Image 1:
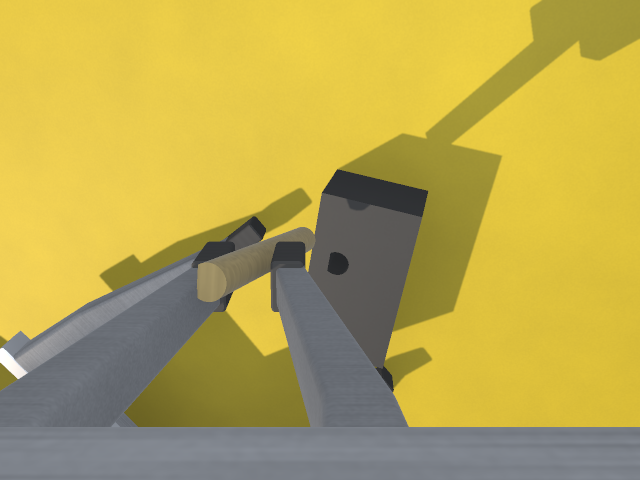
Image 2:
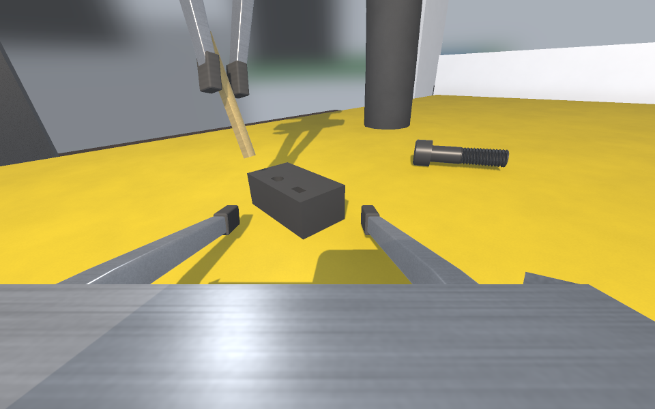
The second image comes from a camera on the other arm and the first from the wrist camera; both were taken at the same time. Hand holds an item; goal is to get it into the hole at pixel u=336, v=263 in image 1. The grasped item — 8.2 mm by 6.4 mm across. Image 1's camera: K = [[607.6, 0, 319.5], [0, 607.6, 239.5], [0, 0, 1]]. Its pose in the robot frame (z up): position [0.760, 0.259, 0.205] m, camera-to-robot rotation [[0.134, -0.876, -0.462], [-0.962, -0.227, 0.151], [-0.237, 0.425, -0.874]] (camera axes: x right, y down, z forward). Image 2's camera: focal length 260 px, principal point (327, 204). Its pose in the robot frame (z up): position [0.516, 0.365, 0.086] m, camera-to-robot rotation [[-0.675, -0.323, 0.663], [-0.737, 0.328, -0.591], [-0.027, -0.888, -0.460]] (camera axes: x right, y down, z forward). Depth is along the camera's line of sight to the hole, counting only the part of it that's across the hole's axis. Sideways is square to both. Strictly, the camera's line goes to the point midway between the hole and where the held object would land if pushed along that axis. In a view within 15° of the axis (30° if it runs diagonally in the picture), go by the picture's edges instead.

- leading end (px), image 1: (302, 239)
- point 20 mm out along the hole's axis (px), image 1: (322, 292)
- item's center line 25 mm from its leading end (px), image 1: (278, 250)
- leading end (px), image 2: (249, 156)
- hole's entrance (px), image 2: (277, 179)
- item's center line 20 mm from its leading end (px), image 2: (238, 125)
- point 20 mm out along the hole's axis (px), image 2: (273, 148)
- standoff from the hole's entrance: 14.2 mm
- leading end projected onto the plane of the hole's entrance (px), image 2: (253, 177)
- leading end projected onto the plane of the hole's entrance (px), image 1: (313, 221)

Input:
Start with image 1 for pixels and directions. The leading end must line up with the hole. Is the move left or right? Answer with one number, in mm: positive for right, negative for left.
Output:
13.5

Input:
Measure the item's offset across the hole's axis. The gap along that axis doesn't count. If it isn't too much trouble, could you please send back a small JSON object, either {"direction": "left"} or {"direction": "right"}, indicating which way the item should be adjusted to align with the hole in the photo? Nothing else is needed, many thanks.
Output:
{"direction": "right"}

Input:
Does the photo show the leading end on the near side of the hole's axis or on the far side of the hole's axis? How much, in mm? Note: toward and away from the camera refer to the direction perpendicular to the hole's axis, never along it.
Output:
near side, 10.3 mm

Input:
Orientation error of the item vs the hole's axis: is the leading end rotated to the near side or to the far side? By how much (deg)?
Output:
far side, 16°

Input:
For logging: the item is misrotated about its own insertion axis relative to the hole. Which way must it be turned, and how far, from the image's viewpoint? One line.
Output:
clockwise 9 degrees

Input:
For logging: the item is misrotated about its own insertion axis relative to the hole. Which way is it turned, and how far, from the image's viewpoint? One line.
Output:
counterclockwise 9 degrees

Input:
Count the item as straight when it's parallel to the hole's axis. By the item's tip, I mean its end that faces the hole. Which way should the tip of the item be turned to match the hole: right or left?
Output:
Left
